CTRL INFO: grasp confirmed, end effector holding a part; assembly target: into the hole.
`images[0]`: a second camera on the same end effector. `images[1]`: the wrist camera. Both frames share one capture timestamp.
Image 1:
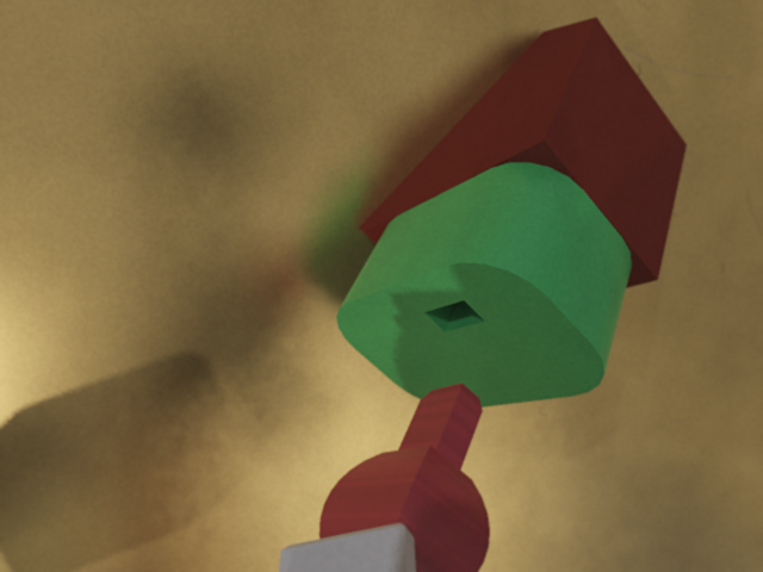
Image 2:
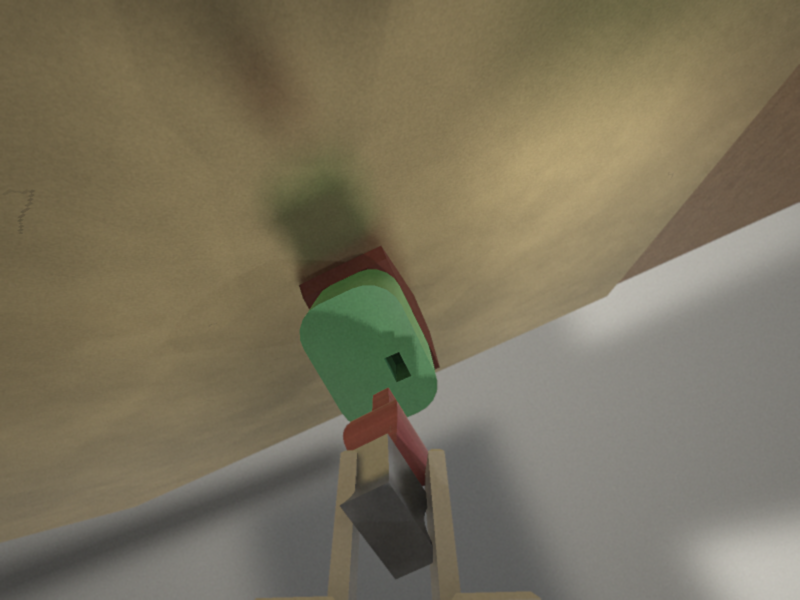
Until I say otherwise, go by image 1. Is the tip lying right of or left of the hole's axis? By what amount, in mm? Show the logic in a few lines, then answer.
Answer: Tip at (455, 394), hole at (454, 316)
Gap along the axis ≈ 12.8 mm
Pushed straight in, it lands at (480, 330)
Its miss has a component of 30.0 px right
Scale that way ≈ 6.04 px/mm
Offset = 30.0 / 6.04 = 5.0 mm
Answer: right, 5.0 mm
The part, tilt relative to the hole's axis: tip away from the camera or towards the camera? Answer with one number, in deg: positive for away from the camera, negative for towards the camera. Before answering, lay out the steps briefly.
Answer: If it were straight, the part would be seen about 62° from end-on
It's seen about 61° from end-on
Its back end leans 62 - 61 = 1° towards the camera, so its tip points away from the camera
Answer: 1
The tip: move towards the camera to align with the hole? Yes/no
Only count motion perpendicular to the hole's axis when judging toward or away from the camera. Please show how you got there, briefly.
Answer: Image 1: tip at (455, 394), hole at (454, 316)
Image 2: tip at (388, 399), hole at (397, 367)
Let g be the gap along the axis, d the offset away from image 1's camera, and s the offset to the right in image 1
s ≈ 5.0 mm
In image 1 it looks 11.0 mm out along the axis: 0.83 g + 0.56 d - 0.02 s = 11.0
In image 2 it looks -3.2 mm across the axis (right is positive): -0.85 d - 0.52 s = -3.2
Solving: g = 12.9 mm, d = 0.7 mm
Answer: yes
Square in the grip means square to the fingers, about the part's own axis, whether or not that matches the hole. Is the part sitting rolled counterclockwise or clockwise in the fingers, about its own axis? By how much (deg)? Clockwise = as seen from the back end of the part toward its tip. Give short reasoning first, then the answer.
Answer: Across its tip, its midline runs from (446, 386) to (463, 401)
Square in the fingers, that would run from (451, 386) to (458, 401)
So it's rolled about 28° counterclockwise
Answer: counterclockwise, 28 degrees
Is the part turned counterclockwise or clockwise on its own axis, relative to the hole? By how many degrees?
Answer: counterclockwise, 3 degrees
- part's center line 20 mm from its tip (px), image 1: (406, 512)
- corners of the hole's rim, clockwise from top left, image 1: (424, 312), (464, 300), (485, 321), (444, 331)
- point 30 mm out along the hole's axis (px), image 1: (382, 478)
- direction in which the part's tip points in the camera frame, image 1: [0.40, -0.72, 0.57]
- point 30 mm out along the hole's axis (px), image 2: (400, 422)
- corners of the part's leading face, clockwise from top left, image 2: (376, 393), (388, 387), (399, 405), (388, 411)
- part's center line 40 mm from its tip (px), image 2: (391, 514)
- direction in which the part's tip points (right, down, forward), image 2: [-0.04, -0.29, 0.96]
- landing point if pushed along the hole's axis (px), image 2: (388, 378)
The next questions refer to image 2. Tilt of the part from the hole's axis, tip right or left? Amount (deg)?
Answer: left, 1 degree
